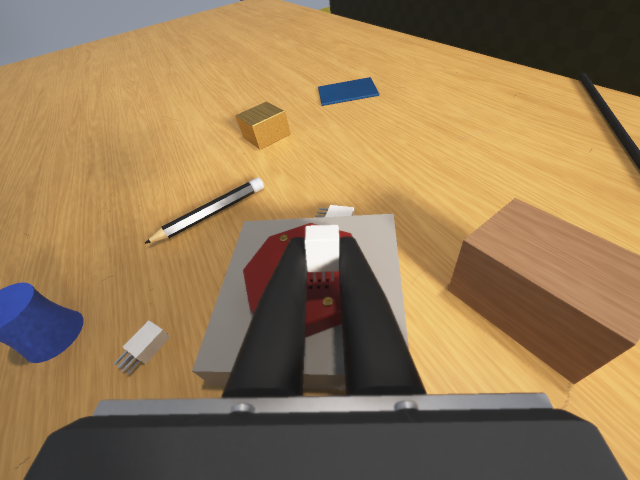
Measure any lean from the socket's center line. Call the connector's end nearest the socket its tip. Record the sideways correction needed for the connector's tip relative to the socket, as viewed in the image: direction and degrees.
Right, 7°
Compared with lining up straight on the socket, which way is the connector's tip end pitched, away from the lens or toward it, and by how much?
Toward the lens, 3°
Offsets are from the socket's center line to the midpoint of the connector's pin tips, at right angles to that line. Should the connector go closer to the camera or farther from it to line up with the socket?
Farther
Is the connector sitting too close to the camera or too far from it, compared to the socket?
Too close
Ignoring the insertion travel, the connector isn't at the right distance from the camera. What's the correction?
Move it farther from the camera.
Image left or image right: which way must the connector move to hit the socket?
Image left
